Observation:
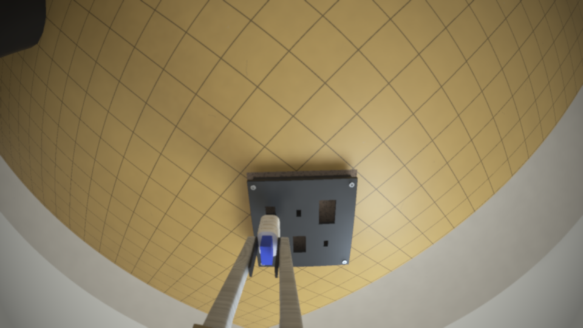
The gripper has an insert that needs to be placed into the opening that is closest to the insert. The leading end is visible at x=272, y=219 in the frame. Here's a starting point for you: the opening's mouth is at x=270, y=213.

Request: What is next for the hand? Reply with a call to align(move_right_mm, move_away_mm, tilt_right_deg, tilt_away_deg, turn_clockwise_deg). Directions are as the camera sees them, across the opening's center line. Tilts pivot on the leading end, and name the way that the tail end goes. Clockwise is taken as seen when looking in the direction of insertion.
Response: align(-2.4, -0.2, 0, 0, -2)

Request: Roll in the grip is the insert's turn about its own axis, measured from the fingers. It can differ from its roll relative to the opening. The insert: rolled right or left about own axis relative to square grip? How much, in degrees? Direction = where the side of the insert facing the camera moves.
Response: 0°

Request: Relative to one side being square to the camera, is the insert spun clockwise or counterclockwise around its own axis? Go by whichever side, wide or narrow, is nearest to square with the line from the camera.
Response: Counterclockwise
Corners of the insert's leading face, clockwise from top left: x=267, y=213, x=275, y=213, x=276, y=224, x=268, y=224
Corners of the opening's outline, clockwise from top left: x=264, y=206, x=274, y=206, x=275, y=220, x=266, y=220
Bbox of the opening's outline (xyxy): [264, 206, 275, 220]
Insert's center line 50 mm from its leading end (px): x=266, y=255
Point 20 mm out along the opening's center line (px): x=267, y=225
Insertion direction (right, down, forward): [0.02, -0.32, 0.95]
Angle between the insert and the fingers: 0°
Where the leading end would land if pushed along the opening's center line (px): x=272, y=214
